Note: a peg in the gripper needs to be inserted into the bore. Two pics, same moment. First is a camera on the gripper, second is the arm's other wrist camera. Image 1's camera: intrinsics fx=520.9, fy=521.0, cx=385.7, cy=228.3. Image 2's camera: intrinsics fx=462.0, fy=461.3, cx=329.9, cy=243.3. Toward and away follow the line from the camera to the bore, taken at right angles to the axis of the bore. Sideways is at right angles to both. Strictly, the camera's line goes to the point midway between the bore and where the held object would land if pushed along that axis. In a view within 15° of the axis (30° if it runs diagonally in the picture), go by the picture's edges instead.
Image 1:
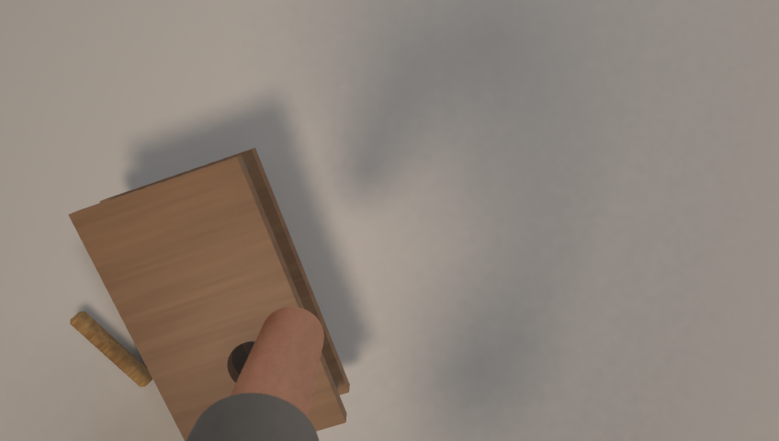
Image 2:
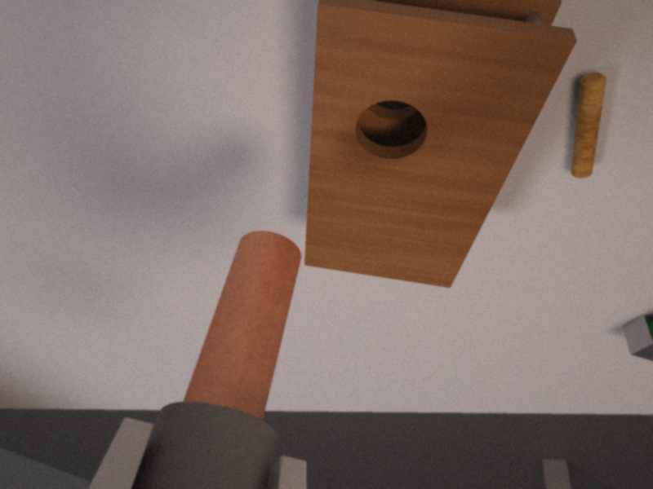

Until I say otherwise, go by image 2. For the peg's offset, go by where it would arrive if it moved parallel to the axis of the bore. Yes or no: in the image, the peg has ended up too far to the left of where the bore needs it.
Yes

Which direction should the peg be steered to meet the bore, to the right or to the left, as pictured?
It should be steered to the right.

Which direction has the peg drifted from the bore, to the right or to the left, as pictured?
It has drifted to the left.

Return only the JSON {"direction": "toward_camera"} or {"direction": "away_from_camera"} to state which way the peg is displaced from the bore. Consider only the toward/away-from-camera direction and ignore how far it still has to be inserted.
{"direction": "away_from_camera"}

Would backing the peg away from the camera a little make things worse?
Yes

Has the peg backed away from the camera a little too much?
Yes
